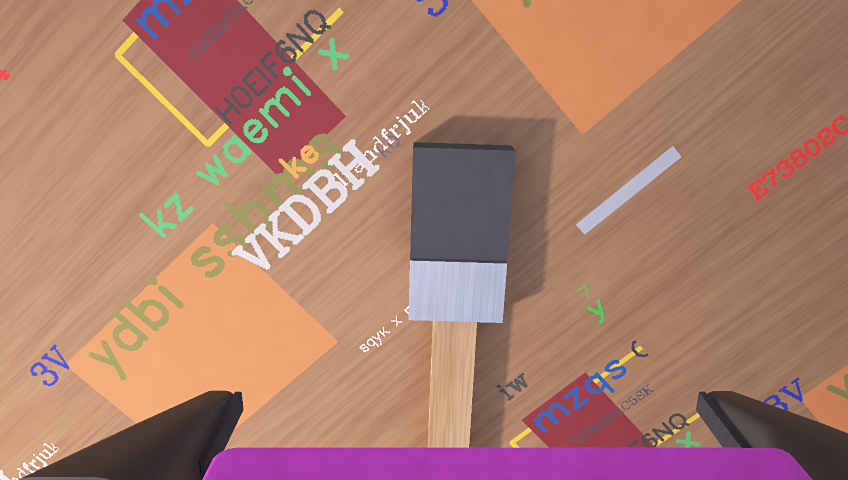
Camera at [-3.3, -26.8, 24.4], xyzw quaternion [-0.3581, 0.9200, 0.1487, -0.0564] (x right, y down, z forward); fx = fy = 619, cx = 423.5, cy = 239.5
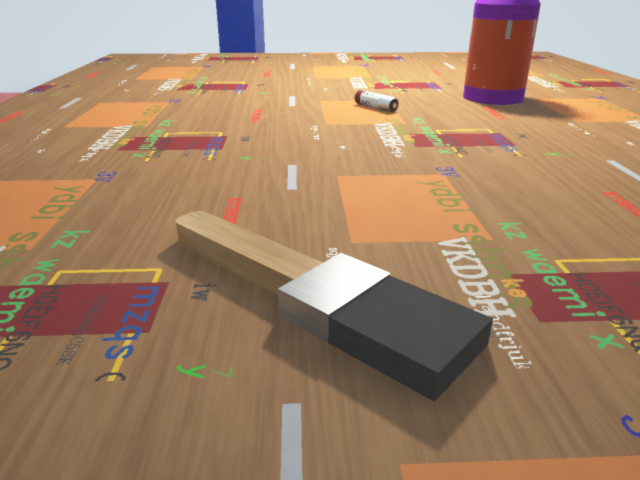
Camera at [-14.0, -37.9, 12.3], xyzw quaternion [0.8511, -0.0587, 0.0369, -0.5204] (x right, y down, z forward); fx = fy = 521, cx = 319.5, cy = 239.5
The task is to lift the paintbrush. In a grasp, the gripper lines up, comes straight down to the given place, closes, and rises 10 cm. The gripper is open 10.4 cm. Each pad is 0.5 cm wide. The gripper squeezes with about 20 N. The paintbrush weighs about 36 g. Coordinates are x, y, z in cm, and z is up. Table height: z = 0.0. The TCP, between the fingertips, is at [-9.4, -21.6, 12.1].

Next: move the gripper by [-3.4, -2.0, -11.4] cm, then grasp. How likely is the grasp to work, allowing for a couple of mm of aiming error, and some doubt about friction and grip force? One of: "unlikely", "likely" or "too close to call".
unlikely

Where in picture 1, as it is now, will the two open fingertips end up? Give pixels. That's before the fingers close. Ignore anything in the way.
[417, 261] and [672, 261]

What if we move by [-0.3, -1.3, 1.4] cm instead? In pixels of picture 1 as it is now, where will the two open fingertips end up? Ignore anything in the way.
[273, 406] and [781, 406]

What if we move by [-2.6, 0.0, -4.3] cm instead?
[349, 372] and [691, 372]

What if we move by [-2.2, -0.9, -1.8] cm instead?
[350, 390] and [749, 390]

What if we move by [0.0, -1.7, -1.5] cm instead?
[301, 321] and [723, 321]

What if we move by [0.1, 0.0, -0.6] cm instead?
[247, 384] and [683, 384]

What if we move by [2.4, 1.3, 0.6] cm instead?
[110, 391] and [589, 391]

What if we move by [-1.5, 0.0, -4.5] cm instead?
[324, 347] and [667, 347]
